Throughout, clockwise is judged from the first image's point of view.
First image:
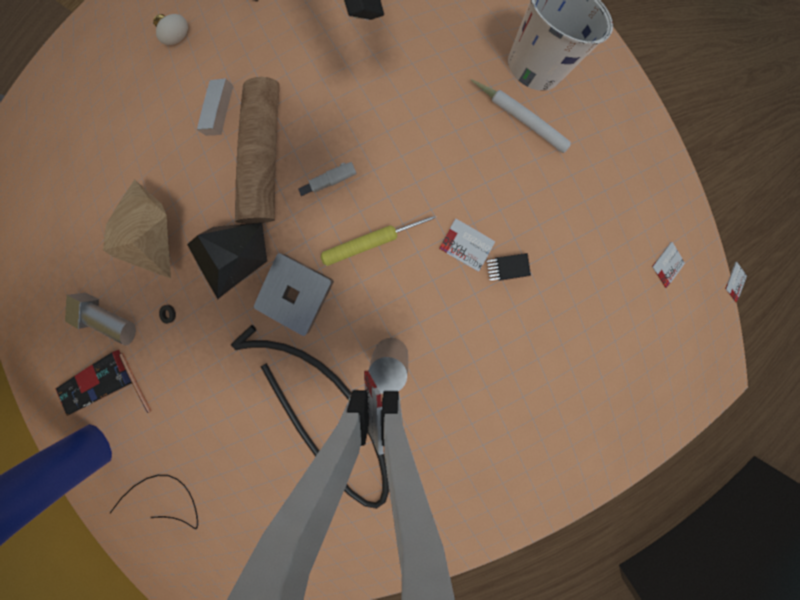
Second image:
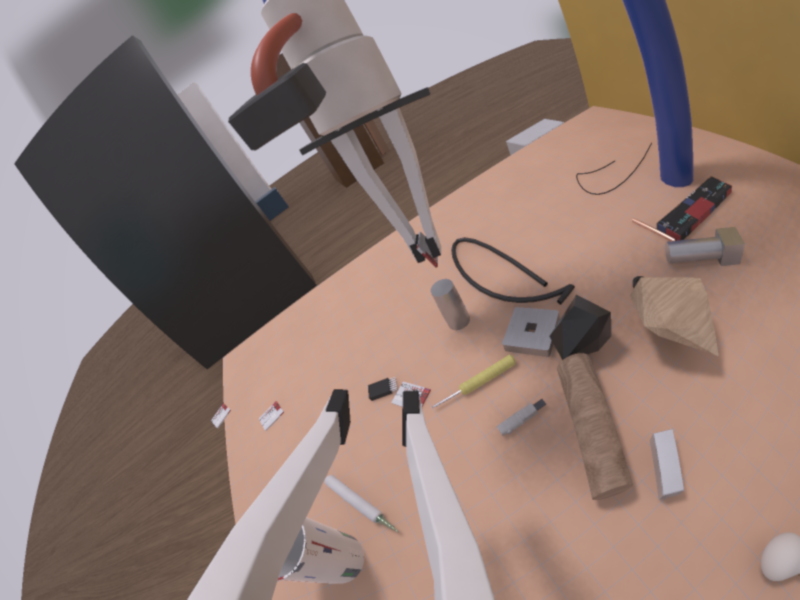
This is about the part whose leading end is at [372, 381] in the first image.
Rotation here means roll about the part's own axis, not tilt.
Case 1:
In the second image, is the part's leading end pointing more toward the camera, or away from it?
toward
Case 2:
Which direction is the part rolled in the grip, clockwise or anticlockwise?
anticlockwise
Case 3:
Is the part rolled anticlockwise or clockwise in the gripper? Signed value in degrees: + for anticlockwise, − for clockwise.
+19.0
